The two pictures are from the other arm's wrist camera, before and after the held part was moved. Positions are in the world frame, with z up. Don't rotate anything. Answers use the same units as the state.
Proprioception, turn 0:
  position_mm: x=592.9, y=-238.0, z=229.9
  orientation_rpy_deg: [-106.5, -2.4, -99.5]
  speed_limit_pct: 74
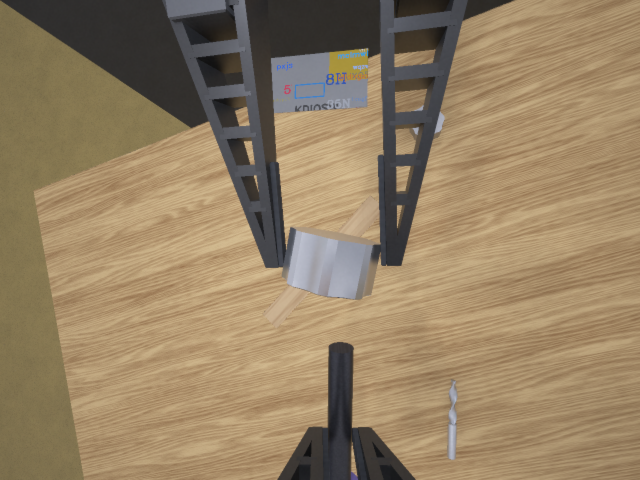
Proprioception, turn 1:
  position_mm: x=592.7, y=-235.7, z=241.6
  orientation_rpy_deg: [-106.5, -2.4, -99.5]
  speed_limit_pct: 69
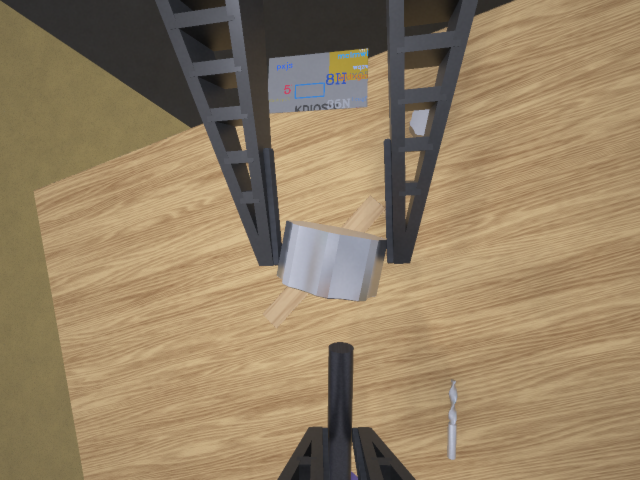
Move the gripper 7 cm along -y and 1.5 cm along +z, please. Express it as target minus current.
x=0.0, y=-70.0, z=15.0

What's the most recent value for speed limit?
69%

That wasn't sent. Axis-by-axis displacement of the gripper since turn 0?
x=-0.2, y=2.3, z=11.7
